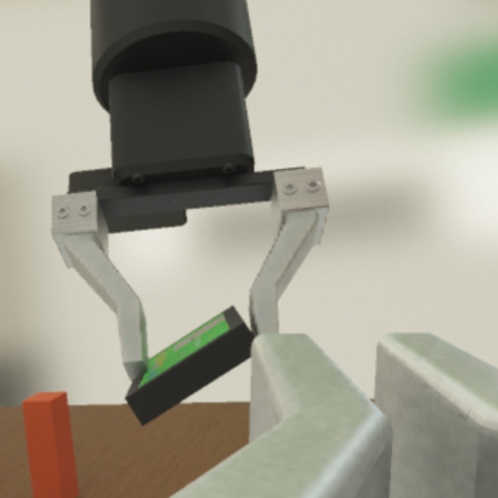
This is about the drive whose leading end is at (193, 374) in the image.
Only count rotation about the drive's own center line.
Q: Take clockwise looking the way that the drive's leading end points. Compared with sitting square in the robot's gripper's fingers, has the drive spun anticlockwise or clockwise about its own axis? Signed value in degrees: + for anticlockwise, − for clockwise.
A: -28
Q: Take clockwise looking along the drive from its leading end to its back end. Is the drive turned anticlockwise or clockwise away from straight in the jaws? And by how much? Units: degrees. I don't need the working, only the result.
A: anticlockwise, 28°
